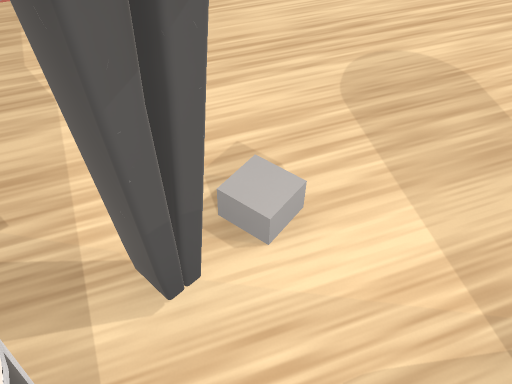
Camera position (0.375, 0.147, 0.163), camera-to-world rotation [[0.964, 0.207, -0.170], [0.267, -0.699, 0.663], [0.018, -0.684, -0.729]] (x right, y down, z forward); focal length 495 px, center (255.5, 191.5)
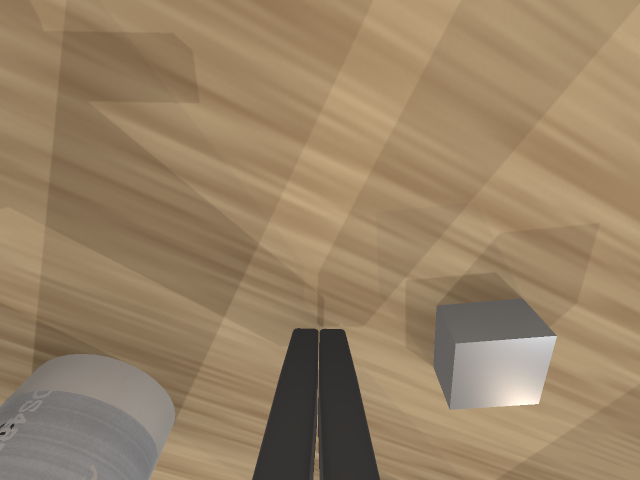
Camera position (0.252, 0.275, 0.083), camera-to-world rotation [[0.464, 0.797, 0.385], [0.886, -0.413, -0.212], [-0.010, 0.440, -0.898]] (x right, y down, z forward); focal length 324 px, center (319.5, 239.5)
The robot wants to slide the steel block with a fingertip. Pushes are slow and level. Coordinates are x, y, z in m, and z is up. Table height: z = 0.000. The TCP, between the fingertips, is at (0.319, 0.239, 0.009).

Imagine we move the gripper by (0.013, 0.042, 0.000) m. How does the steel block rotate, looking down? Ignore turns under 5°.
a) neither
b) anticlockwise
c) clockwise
c
